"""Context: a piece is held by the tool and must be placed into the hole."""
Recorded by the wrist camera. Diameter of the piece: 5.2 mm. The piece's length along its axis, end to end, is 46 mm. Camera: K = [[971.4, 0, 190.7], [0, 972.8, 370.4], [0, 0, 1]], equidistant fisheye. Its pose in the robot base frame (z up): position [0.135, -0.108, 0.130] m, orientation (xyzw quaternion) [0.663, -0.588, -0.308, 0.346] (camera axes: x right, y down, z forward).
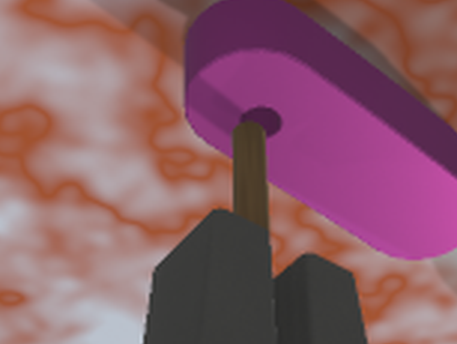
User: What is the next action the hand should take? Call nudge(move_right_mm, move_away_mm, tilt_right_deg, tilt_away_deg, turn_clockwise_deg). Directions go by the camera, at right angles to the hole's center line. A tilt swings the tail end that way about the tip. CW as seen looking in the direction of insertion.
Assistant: nudge(1.9, -1.9, 1, 1, 0)
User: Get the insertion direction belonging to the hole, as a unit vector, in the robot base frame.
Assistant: [0.00, 0.00, -1.00]
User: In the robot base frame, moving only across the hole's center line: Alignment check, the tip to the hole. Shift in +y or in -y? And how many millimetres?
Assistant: 1.5 mm -y
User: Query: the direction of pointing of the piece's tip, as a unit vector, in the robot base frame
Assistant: [-0.01, -0.02, -1.00]
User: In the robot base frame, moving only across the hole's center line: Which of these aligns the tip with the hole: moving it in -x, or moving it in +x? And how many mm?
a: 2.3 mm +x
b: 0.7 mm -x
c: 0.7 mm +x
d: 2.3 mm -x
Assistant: a
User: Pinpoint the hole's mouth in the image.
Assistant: (260, 123)
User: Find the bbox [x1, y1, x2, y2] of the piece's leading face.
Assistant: [232, 121, 265, 146]
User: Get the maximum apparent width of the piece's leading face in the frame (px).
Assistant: 33
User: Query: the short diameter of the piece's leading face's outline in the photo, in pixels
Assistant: 25
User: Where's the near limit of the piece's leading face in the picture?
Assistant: (247, 121)
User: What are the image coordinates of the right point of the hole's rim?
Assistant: (280, 122)
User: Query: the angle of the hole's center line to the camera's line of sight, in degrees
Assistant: 41
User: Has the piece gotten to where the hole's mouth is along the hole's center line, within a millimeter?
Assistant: yes
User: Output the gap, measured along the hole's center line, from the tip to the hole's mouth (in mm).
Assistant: 0.2
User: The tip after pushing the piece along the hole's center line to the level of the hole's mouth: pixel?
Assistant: (248, 133)
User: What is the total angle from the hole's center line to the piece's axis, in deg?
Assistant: 1
